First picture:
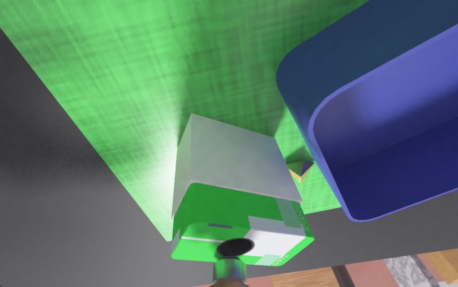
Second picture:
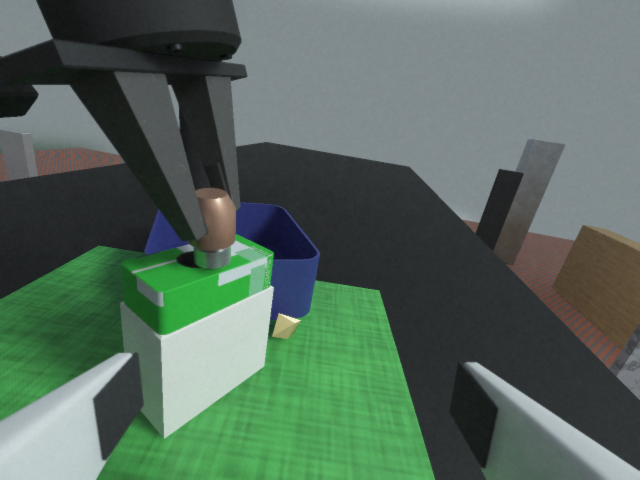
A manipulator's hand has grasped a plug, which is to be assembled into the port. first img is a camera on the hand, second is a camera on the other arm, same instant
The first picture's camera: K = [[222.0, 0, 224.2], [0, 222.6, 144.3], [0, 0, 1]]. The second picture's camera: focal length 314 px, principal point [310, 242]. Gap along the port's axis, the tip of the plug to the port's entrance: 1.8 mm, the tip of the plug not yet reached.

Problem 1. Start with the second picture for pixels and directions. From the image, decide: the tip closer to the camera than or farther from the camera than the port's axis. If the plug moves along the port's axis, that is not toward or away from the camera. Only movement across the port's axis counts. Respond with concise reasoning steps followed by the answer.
The second picture: tip at [213, 263], port at [197, 259]
The first picture: tip at [229, 260], port at [235, 247]
Let g be the gap along the axis, d the offset away from the second picture's camera, and s the offset to the right in the second picture
s ≈ 7.7 mm
In the second picture it looks -2.2 mm out along the axis: 0.9 g + 0.44 d - 0.01 s = -2.2
In the first picture it looks -4.5 mm across the axis (right is positive): 0.91 d + 0.42 s = -4.5
Solving: g = 1.8 mm, d = -8.5 mm
Answer: Closer
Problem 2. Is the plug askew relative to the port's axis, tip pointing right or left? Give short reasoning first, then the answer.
Tip at [213, 263]
30 mm back along its center line: [211, 208]
If it were straight, that would be at [215, 206]
The difference has a component of 4.1 px left
At about 2.26 px/mm, that's 4.1 / 2.26 = 1.8 mm
Its back end leans asin(1.8 / 30) = 3° that way, so its tip points right
Answer: Right
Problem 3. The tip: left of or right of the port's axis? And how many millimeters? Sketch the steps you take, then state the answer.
Tip at [213, 263], port at [197, 259]
Gap along the axis ≈ 1.8 mm
Pushed straight in, it lands at [212, 266]
Its miss has a component of 15.8 px right
Scale that way ≈ 2.05 px/mm
Offset = 15.8 / 2.05 = 7.7 mm
Answer: 7.7 mm right
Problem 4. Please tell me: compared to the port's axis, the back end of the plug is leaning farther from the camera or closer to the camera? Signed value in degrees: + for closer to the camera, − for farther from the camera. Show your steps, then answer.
Tip at [213, 263]
30 mm back along its center line: [211, 208]
If it were straight, that would be at [215, 206]
The difference has a component of 1.9 px closer to the camera
At about 0.64 px/mm, that's 1.9 / 0.64 = 3.0 mm
Its back end leans asin(3.0 / 30) = 6° that way, so its tip points farther from the camera
Answer: 6
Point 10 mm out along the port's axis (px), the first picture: [238, 267]
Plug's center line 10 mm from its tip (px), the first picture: [229, 280]
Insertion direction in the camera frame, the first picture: [-0.11, -0.65, 0.76]
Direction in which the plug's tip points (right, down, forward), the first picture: [0.01, -0.65, 0.76]
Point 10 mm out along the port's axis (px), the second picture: [197, 241]
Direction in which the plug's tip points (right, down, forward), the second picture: [-0.12, 0.87, 0.47]
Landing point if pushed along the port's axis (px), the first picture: [229, 257]
